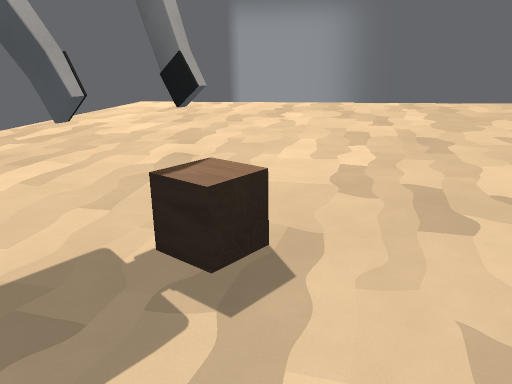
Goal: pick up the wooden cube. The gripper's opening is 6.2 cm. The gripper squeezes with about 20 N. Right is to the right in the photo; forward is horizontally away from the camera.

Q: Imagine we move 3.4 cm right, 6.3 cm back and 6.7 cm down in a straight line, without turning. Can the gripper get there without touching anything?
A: No
